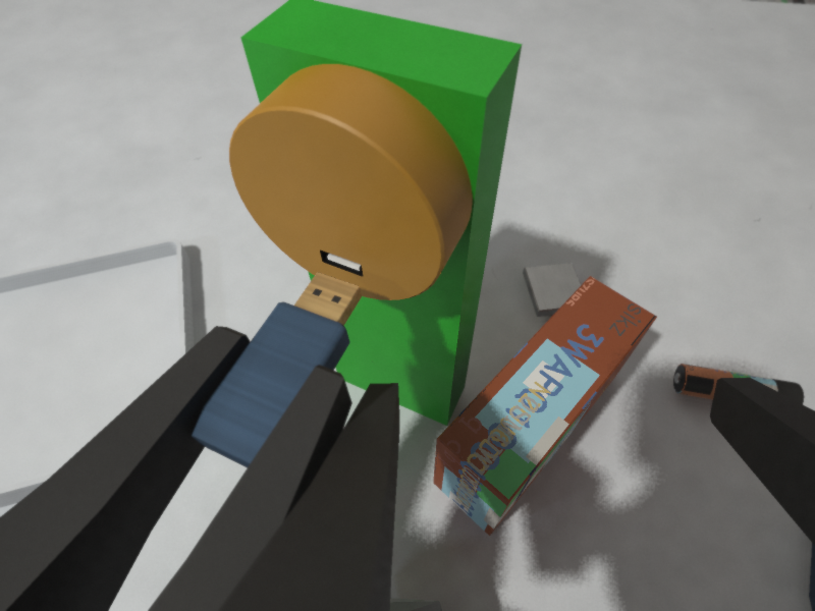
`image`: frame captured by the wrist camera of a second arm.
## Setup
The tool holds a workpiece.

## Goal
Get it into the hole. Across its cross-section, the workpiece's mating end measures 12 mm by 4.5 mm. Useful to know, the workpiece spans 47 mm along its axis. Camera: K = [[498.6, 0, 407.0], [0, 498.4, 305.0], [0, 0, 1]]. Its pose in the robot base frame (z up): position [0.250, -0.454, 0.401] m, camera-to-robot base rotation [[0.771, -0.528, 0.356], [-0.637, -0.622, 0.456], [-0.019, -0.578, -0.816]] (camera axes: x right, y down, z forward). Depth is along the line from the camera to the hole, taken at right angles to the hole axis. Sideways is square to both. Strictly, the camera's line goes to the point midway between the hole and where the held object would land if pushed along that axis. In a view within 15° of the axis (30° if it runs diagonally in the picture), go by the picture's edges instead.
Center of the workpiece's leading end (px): (339, 283)
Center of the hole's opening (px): (341, 263)
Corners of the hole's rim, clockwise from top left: (319, 249), (361, 264), (363, 277), (322, 262)
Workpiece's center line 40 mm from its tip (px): (246, 425)
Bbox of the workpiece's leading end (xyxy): [317, 271, 362, 296]
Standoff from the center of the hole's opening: 7.7 mm
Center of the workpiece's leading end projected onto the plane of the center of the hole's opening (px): (354, 262)
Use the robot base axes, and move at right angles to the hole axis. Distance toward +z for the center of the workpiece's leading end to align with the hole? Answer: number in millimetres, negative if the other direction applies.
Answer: -2.5
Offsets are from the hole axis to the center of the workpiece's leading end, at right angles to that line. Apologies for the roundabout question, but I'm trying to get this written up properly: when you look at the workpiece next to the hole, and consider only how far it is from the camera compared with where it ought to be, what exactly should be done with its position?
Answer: Move it farther from the camera
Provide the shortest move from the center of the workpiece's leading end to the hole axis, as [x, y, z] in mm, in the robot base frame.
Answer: [-1.8, 3.9, -2.5]
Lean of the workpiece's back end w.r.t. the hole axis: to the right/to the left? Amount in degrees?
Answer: Right, 1 degree
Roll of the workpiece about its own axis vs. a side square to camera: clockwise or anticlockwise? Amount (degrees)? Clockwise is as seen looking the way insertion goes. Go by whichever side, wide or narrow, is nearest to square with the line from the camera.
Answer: Anticlockwise, 27 degrees
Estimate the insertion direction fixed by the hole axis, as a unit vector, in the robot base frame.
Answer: [0.91, 0.42, 0.00]
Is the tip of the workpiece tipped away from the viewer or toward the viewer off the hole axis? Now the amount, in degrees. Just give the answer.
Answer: Toward, 1 degree
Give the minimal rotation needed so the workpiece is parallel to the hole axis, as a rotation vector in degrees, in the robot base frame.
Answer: [-1, 1, -1]
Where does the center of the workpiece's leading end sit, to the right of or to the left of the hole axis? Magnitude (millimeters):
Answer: Right, 2.7 mm
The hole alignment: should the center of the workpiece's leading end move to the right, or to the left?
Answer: Left
